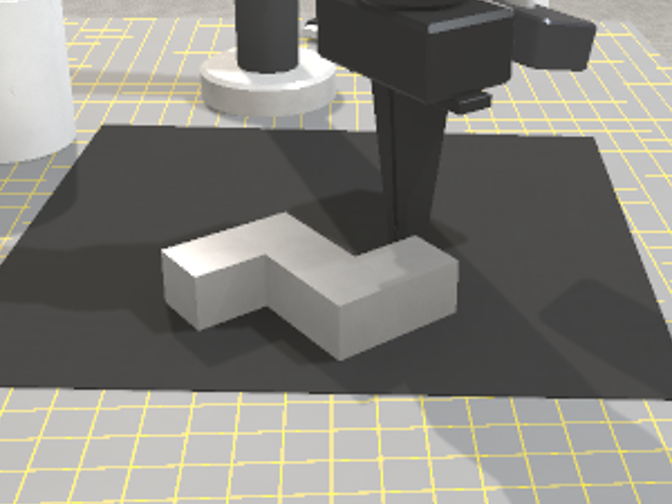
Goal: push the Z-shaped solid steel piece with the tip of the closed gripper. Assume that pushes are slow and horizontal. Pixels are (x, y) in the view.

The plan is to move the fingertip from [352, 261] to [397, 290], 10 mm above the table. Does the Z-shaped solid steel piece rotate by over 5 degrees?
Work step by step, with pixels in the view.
In the view, it goes mostly right.
The center of mass is at [310, 281]. Projected to the push's height, it's at [310, 286].
The push's line passes above the center of mass.
Pushing right, above the center of mass, turns it clockwise.
Answer: Yes.
